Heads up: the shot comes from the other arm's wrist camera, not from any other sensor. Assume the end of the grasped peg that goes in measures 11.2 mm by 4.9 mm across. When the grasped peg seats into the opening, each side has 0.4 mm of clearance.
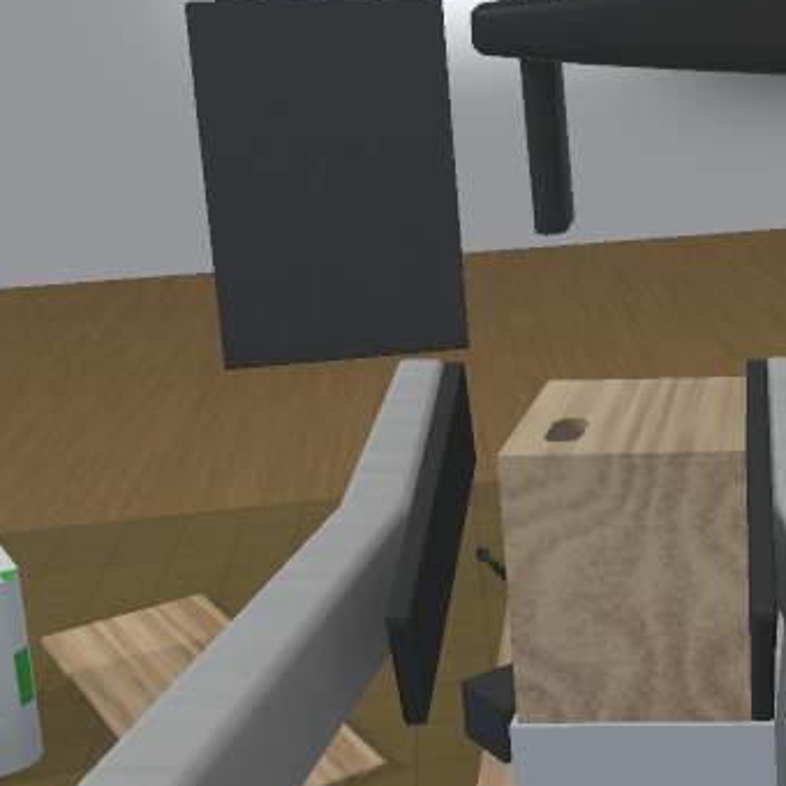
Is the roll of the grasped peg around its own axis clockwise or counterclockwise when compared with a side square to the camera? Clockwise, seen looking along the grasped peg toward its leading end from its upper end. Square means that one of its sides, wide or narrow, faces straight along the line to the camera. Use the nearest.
Clockwise
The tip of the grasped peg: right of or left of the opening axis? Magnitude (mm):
0.2 mm right
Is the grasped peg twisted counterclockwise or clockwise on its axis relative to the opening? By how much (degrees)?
0°
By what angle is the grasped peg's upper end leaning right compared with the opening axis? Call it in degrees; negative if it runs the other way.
-1
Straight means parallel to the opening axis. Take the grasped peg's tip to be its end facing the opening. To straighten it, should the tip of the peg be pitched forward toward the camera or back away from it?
The tip should be pitched forward toward the camera.
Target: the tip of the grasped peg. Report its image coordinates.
[555, 224]
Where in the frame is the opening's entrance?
[567, 429]
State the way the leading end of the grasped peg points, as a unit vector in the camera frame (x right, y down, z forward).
[0.05, 0.96, 0.29]
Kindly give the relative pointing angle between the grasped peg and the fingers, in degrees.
90
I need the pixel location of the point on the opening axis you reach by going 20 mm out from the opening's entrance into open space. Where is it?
[558, 303]
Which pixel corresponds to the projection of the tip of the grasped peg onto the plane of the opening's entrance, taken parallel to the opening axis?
[568, 429]
